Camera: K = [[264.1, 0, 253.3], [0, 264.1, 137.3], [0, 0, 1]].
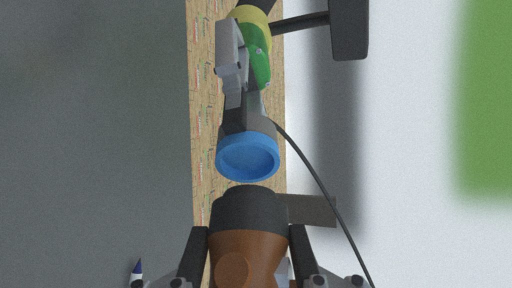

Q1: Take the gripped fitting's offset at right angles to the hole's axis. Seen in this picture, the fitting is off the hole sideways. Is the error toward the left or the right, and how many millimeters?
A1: Toward the right, 1.7 mm

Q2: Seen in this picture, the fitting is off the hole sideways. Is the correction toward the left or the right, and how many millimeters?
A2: Toward the left, 1.7 mm

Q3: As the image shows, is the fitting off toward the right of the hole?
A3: Yes

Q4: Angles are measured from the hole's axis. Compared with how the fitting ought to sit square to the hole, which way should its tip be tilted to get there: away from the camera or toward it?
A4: Away from the camera

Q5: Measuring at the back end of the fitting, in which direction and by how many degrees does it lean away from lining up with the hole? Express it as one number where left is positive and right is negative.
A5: +3°

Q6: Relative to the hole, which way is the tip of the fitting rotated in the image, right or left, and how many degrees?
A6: Right, 3 degrees

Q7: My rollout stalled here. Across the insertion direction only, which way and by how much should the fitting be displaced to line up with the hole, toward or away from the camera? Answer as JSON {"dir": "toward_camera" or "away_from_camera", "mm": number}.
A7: {"dir": "toward_camera", "mm": 4.4}

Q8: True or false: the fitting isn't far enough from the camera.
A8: False

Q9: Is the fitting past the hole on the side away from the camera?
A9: Yes
